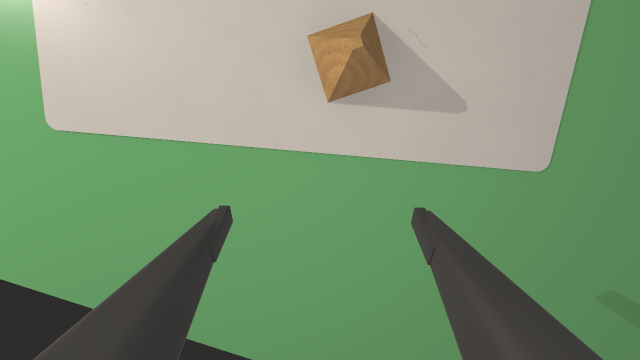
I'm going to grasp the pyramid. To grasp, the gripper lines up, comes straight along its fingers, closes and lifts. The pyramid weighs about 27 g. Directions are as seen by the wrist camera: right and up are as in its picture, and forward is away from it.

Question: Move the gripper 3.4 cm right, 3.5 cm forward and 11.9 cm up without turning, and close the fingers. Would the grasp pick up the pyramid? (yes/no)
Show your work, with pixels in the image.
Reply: Open fingertips: (302, 24) and (447, 24)
Their height above the table: 2.9 cm
Way in: clear.
The fingers overlap it by 1.4 cm from their tips.
They only catch its edge, so the first finger pushes it aside.
Answer: no

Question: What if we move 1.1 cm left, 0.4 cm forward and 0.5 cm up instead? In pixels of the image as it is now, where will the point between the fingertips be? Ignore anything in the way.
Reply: (301, 204)

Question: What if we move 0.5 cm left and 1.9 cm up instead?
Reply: (312, 177)
